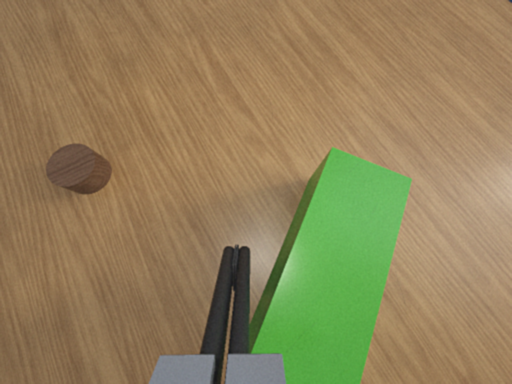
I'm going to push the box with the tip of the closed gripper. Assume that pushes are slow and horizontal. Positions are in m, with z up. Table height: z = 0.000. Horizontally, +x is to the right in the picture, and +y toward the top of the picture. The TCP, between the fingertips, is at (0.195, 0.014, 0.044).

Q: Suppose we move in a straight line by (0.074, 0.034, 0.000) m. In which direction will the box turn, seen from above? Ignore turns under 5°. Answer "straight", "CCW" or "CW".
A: CW
